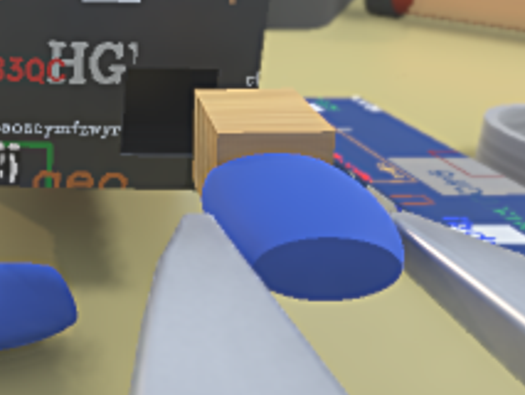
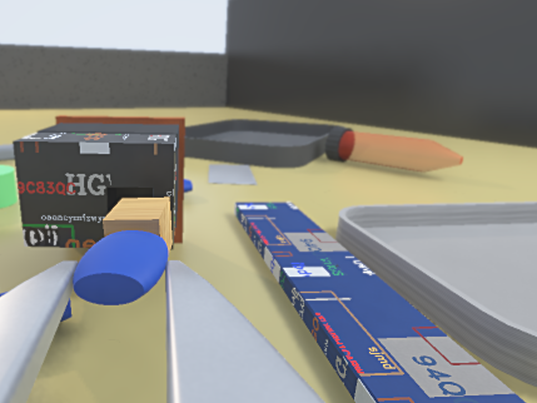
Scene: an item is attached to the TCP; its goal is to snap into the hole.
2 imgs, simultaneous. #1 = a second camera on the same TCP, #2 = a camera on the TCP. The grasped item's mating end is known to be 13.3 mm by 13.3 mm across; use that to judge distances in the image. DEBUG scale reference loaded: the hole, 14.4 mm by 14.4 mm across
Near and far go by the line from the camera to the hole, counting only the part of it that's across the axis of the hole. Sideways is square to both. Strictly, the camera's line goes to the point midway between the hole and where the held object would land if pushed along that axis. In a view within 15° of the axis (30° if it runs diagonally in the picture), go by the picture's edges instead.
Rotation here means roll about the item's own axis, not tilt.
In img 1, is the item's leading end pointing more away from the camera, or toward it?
Away
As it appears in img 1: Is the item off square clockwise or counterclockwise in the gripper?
Counterclockwise
